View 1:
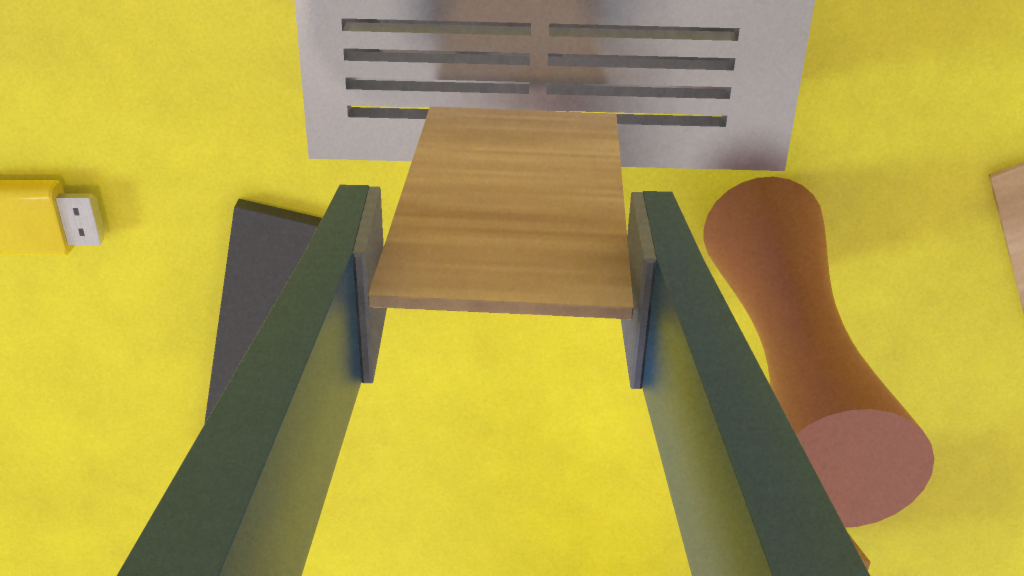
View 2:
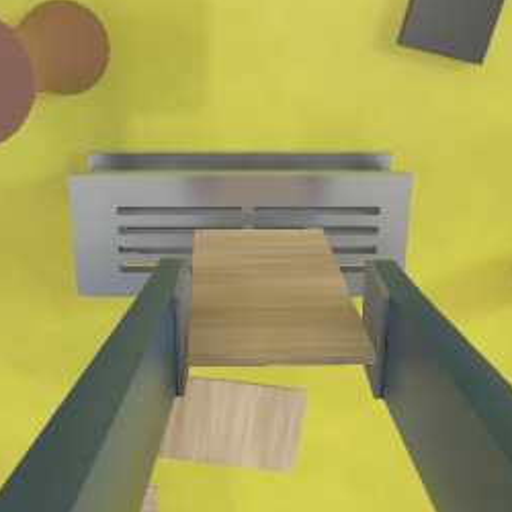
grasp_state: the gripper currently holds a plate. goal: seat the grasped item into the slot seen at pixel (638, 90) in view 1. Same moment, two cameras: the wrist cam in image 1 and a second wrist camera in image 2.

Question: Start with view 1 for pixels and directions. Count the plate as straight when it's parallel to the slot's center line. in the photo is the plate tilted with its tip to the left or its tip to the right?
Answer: right
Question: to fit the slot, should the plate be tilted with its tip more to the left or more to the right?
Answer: left
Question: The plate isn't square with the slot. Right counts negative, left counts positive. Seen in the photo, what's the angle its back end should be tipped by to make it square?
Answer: -2°
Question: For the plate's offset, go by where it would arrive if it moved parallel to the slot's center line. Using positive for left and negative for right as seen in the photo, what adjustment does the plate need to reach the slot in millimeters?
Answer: -24 mm
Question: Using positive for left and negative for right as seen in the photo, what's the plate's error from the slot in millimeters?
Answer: +24 mm
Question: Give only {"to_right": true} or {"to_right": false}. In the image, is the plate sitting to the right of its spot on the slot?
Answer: {"to_right": false}
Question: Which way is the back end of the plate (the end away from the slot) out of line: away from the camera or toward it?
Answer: Toward it
